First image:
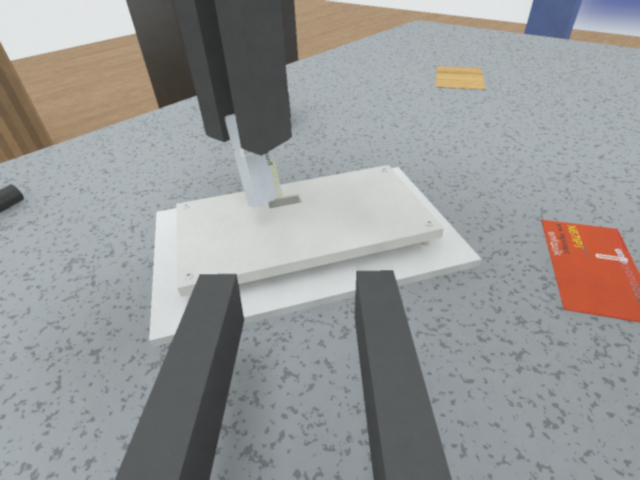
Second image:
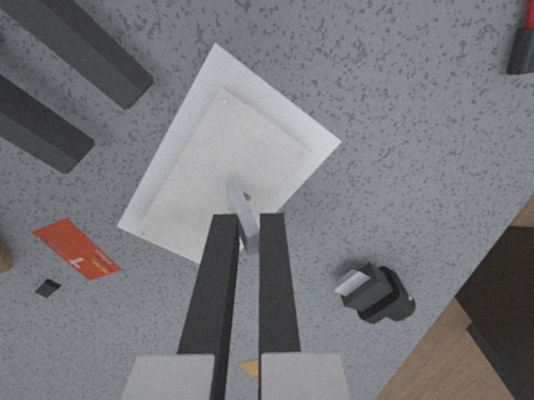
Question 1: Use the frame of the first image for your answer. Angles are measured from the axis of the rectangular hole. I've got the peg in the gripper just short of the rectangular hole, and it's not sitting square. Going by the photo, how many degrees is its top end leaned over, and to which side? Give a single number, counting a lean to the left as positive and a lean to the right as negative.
6°
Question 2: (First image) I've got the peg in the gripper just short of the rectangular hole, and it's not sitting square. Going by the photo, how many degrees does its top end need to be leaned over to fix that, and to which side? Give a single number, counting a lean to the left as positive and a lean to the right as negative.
-6°
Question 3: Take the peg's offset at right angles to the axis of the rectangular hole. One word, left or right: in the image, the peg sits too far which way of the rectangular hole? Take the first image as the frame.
left
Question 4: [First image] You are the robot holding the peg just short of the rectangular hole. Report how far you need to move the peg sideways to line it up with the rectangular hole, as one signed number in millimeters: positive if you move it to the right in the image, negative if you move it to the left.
+10.0 mm
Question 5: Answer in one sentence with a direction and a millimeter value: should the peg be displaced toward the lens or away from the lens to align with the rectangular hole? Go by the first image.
It should be displaced 14.4 mm away from the lens.
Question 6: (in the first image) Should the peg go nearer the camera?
No
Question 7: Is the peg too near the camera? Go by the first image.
Yes
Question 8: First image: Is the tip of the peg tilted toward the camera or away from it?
toward
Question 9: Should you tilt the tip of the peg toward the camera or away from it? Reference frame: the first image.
away
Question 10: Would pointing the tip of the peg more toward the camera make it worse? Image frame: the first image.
Yes
